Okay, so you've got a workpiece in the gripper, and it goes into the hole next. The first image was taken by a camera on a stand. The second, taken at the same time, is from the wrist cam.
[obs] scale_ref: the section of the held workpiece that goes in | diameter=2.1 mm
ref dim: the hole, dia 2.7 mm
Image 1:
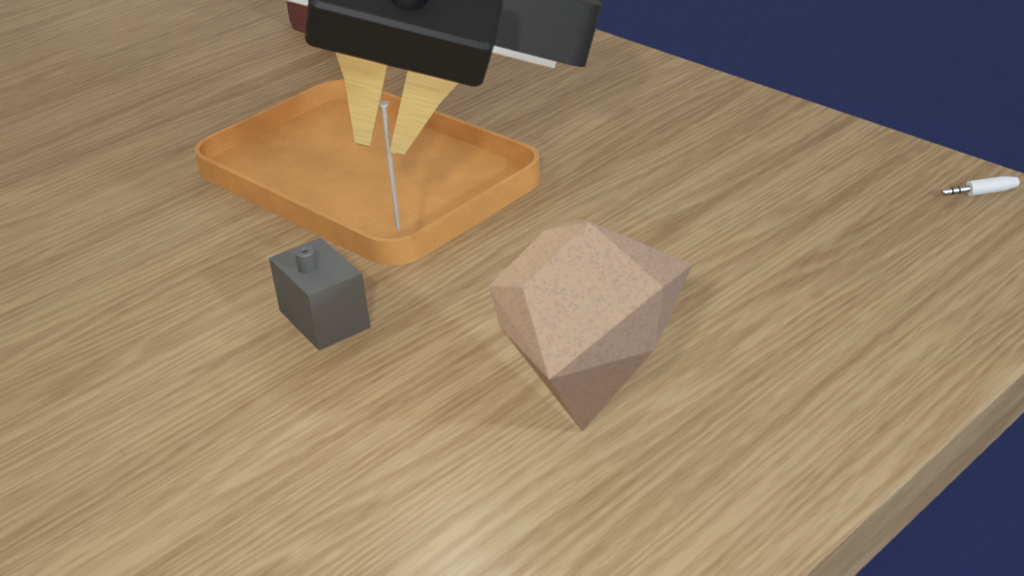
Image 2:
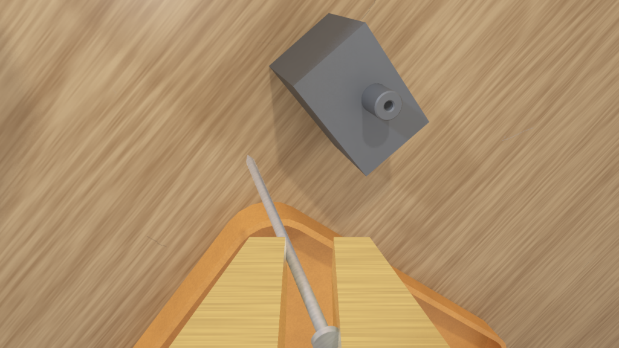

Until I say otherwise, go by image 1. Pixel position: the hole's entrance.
(304, 250)
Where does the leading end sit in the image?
(398, 232)
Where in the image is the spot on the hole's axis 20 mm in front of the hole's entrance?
(297, 210)
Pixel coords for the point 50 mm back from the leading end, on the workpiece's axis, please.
(385, 123)
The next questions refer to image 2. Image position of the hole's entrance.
(389, 106)
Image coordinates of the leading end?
(247, 155)
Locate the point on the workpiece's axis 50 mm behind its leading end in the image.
(309, 298)
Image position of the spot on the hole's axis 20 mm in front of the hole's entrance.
(428, 129)
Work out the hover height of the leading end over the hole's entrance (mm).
2 mm
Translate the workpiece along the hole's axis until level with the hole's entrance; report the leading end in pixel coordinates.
(246, 152)
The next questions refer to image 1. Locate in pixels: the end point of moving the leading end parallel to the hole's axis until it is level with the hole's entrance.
(399, 237)
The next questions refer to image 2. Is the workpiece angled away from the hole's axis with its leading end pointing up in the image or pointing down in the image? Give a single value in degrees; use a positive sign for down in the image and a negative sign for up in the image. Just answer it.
-6.1
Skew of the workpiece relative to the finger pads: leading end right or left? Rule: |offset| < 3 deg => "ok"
left
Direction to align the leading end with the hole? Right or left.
right
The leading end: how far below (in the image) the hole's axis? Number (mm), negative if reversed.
9
